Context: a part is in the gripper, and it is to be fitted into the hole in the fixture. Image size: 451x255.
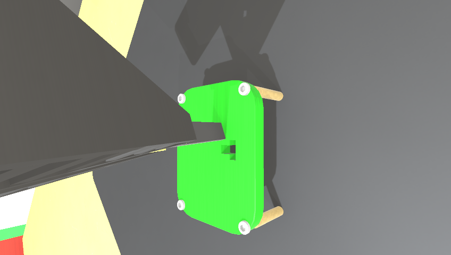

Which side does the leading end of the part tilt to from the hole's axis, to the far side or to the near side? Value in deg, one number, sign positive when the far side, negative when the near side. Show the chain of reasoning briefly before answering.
If it were straight, the part would be seen about 45° from end-on
It's seen about 24° from end-on
Its tail end leans 45 - 24 = 21° to the near side, so its leading end points to the far side
Final answer: +21
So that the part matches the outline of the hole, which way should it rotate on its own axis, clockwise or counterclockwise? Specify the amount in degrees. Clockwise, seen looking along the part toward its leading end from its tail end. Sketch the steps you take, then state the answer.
Across its leading end, its midline runs from (213, 125) to (218, 141)
Matched to the hole, that would run from (215, 124) to (216, 141)
So it's rolled about 17° counterclockwise
Final answer: 17° clockwise
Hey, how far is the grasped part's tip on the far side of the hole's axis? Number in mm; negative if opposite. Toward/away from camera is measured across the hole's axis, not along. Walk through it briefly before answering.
Leading end at (216, 133), hole at (228, 149)
Gap along the axis ≈ 2.1 mm
Pushed straight in, it lands at (219, 133)
Its miss has a component of 8.3 px to the far side
Scale that way ≈ 1.46 px/mm
Offset = 8.3 / 1.46 = 5.7 mm
Final answer: +5.7
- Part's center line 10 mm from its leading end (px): (207, 133)
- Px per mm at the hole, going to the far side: 1.5
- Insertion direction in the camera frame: [0.69, 0.01, 0.73]
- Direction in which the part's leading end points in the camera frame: [0.37, 0.00, 0.93]
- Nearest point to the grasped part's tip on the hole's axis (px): (225, 150)
